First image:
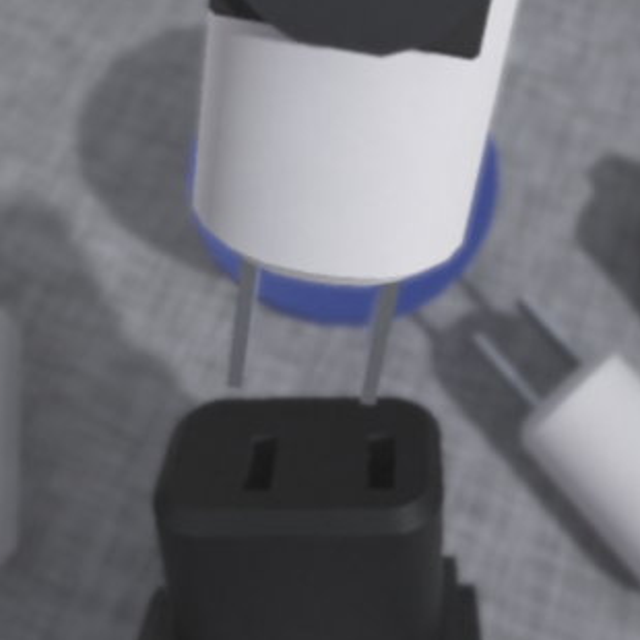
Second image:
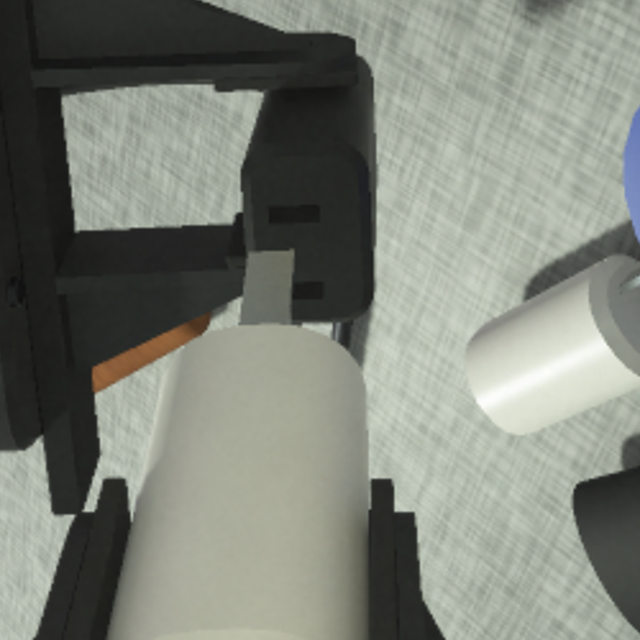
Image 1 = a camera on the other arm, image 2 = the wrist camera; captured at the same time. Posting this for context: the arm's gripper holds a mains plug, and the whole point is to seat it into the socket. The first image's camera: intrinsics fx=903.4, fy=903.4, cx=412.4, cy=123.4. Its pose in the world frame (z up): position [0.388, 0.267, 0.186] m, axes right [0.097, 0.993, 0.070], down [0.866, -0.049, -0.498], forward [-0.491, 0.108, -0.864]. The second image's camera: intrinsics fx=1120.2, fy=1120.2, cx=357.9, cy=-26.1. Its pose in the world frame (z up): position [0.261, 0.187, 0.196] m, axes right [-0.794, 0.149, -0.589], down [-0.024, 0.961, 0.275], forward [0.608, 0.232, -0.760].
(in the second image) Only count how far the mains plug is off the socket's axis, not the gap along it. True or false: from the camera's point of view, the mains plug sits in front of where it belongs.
True
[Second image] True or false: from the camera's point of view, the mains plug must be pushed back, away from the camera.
True
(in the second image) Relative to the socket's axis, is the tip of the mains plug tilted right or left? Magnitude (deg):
Left, 3°
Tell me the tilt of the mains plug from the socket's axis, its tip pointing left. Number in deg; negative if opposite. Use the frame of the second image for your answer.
3
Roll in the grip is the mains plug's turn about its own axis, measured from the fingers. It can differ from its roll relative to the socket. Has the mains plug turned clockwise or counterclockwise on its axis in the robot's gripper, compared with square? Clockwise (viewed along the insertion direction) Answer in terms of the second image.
Counterclockwise
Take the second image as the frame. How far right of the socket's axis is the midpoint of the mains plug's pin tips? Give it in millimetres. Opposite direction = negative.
-2.0
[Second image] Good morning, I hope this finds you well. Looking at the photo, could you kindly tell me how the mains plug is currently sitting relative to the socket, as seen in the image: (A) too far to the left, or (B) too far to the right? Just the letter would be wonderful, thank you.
A
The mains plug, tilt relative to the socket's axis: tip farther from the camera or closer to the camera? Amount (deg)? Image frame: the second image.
Closer, 9°
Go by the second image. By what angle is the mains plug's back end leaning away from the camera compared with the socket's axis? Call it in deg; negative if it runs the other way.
9
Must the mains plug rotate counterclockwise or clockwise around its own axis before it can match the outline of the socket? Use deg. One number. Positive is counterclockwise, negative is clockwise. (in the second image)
-1
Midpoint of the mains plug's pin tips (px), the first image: x=303, y=377
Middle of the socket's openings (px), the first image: x=321, y=461
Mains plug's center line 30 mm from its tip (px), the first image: x=347, y=98
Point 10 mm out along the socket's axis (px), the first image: x=317, y=387
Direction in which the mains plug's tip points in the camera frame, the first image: [-0.17, 0.90, 0.40]
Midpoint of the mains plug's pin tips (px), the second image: x=276, y=290
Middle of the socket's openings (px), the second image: x=296, y=253
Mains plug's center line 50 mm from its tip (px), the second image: x=242, y=623
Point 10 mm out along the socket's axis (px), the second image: x=290, y=286
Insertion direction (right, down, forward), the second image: [0.03, -0.24, 0.97]
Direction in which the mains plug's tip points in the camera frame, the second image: [0.00, -0.40, 0.92]
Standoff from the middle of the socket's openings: 12.9 mm
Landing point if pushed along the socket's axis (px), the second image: x=284, y=247
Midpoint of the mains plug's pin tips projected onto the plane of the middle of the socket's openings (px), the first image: x=309, y=474
